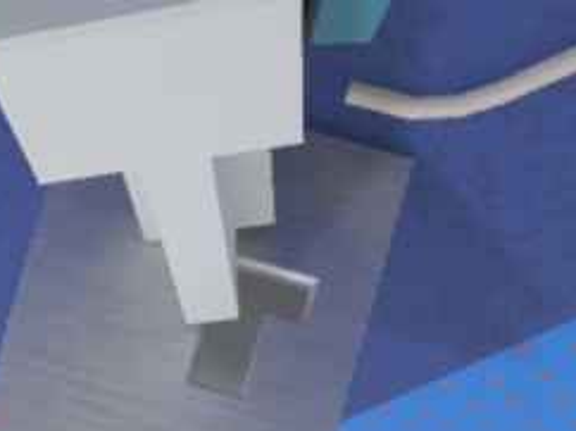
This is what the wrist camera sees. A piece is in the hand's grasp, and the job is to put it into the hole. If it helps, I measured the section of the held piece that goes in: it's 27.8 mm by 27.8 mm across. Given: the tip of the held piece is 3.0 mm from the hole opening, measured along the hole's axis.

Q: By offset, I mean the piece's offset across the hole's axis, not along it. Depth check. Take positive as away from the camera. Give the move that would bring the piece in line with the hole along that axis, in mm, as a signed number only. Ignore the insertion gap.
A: -12.2
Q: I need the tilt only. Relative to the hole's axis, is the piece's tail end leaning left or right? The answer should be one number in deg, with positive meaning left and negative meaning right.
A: 11
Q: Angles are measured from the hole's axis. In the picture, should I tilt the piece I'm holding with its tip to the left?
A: Yes
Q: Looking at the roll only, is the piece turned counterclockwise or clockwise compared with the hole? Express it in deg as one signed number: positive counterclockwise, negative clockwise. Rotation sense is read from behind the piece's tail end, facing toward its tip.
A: 18
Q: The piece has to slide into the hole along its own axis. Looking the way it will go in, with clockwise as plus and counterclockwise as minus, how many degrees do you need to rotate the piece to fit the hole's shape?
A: +18°
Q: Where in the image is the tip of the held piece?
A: (210, 257)
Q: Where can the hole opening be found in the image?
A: (233, 326)
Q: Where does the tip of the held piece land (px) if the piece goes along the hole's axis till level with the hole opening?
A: (209, 264)
